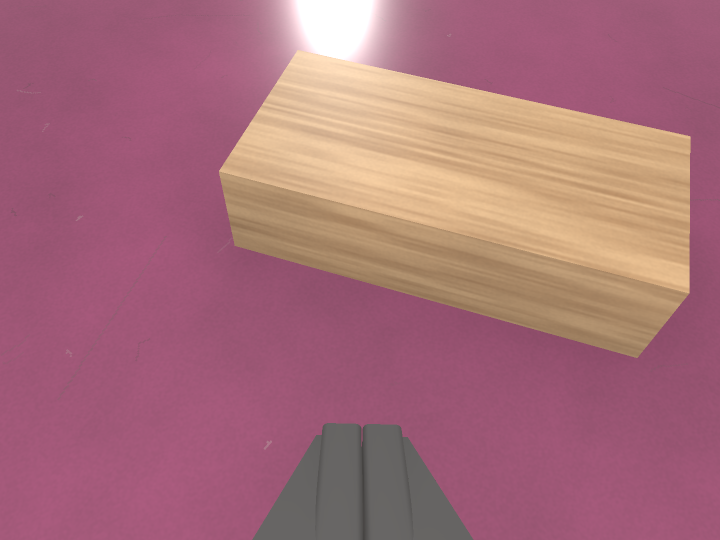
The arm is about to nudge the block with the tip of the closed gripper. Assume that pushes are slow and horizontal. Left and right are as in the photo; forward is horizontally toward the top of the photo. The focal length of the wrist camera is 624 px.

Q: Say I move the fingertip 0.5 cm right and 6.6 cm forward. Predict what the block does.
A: It slides, and turns clockwise by about 25° (seen from above).

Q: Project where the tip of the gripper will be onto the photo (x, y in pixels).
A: (381, 180)

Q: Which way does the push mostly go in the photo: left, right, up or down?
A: up

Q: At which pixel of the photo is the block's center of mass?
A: (455, 192)
